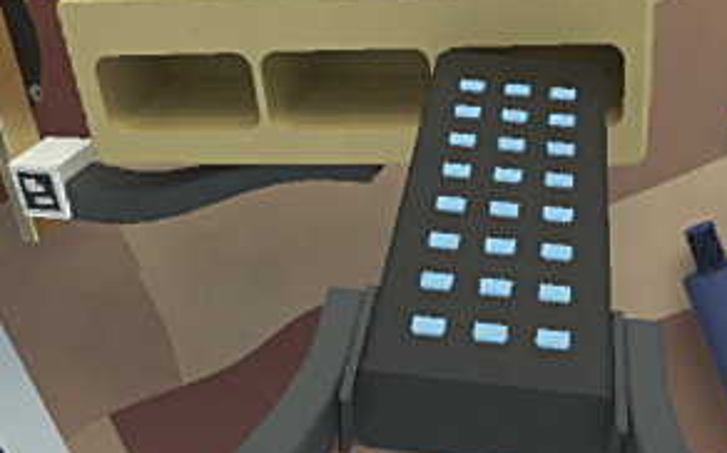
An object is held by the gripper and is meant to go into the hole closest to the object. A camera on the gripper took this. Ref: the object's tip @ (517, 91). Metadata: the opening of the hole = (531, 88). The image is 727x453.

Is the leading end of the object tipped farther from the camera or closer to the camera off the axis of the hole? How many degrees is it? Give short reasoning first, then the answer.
If it were straight, the object would be seen about 22° from end-on
It's seen about 26° from end-on
Its rear end leans 26 - 22 = 4° farther from the camera, so its leading end points closer to the camera
Final answer: closer, 4 deg

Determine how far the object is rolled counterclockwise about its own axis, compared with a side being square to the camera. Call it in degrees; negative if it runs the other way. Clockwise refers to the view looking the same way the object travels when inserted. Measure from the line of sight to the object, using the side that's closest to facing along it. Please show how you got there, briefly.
Across its leading end, its midline runs from (434, 83) to (601, 98)
Square to the camera, that would run from (434, 83) to (601, 98)
So it's rolled about 0°
Final answer: 0

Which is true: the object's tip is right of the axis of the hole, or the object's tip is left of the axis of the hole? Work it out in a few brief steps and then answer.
Leading end at (517, 91), hole at (531, 88)
Gap along the axis ≈ 2.6 mm
Pushed straight in, it lands at (518, 87)
Its miss has a component of 12.0 px left
Scale that way ≈ 4.26 px/mm
Offset = 12.0 / 4.26 = 2.8 mm
Final answer: left

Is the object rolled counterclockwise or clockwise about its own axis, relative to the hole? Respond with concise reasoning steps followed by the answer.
Across its leading end, its midline runs from (434, 83) to (601, 98)
Matched to the hole, that would run from (434, 95) to (602, 87)
So it's rolled about 8° clockwise
Final answer: clockwise

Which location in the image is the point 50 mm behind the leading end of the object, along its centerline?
(504, 205)

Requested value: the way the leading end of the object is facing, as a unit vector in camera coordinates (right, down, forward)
[0.13, -0.64, 0.76]

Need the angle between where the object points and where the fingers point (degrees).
0 deg

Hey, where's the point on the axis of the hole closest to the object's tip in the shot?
(529, 92)

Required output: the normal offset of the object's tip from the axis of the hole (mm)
2.9 mm
